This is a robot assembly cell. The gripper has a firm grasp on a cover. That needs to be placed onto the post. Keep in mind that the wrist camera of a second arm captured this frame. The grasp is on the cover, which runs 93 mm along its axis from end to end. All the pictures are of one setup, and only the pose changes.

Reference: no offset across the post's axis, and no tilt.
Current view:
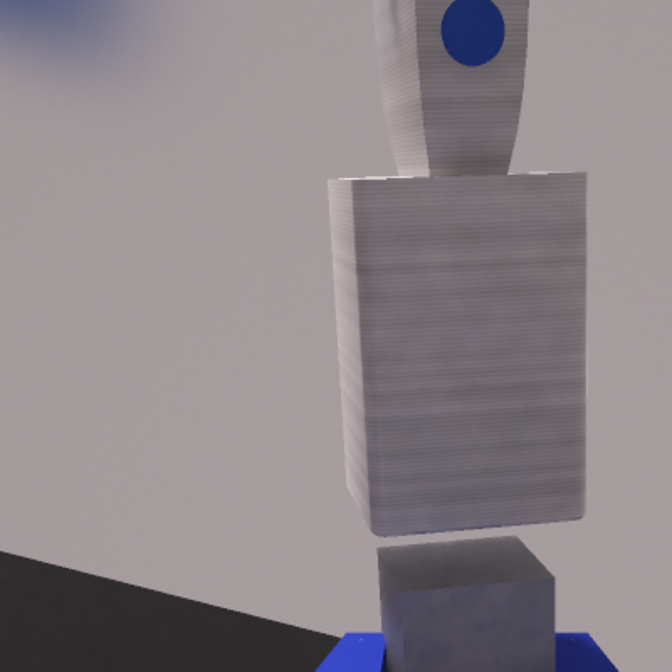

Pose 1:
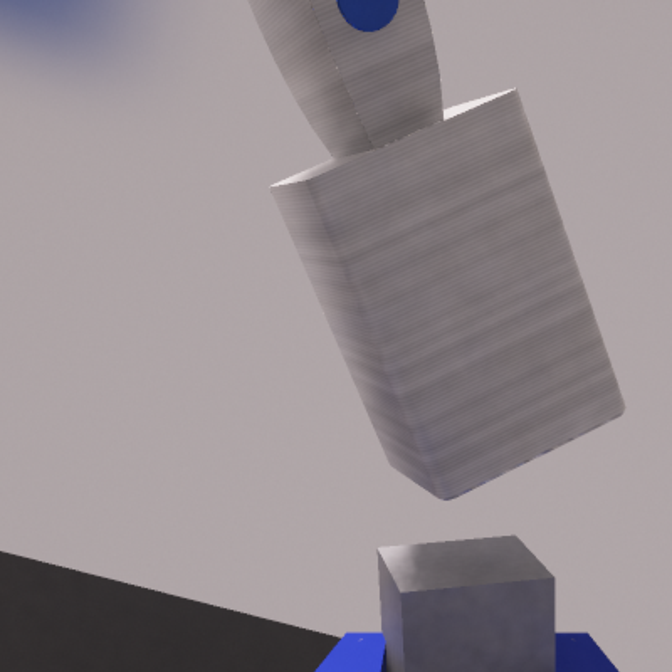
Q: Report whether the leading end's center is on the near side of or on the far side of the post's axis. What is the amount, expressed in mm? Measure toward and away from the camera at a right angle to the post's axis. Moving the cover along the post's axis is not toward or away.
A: 3.7 mm to the far side
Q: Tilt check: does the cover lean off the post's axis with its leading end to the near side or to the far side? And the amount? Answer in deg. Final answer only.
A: 5° to the far side
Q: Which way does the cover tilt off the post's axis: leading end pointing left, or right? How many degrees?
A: 20° right
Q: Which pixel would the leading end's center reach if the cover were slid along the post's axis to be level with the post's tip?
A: (504, 547)

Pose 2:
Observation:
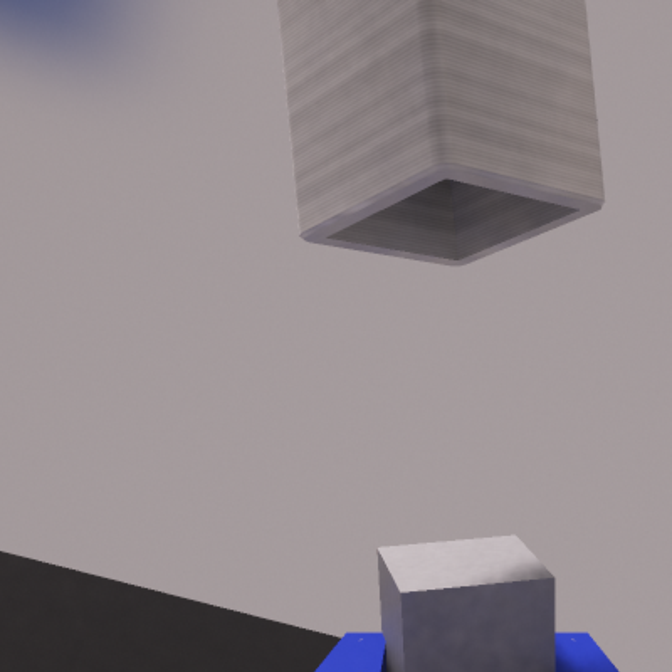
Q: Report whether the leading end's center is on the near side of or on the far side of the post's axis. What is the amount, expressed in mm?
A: 2.3 mm to the near side
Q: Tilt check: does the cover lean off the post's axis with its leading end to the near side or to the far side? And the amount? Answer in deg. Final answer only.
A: 20° to the near side
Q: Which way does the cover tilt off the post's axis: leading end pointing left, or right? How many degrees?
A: 4° right
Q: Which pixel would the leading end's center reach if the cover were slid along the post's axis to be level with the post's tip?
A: (463, 570)
